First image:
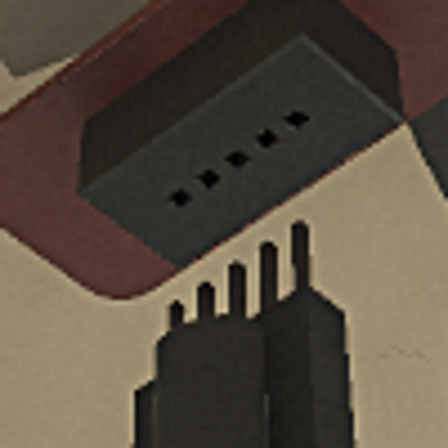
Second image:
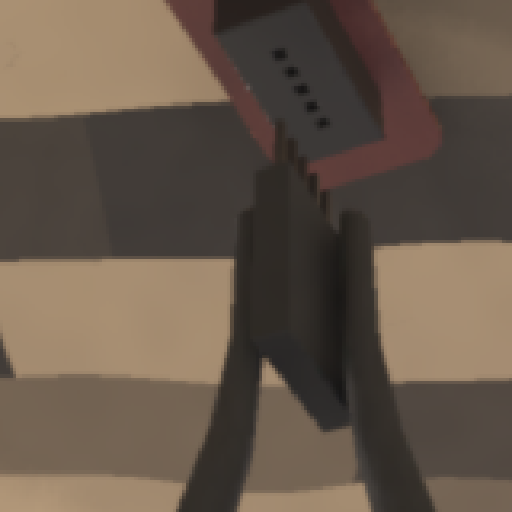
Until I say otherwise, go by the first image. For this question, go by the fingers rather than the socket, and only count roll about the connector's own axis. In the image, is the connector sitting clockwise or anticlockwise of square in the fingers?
anticlockwise
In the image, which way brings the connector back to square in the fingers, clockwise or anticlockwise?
clockwise
